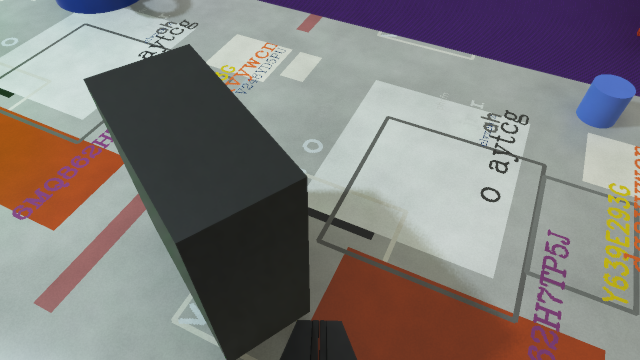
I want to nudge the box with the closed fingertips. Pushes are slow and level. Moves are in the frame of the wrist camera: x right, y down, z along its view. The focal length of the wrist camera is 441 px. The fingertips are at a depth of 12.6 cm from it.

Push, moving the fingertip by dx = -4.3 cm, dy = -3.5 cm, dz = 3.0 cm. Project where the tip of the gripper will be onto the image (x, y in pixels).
(197, 214)

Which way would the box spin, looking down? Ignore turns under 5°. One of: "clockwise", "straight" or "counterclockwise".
clockwise
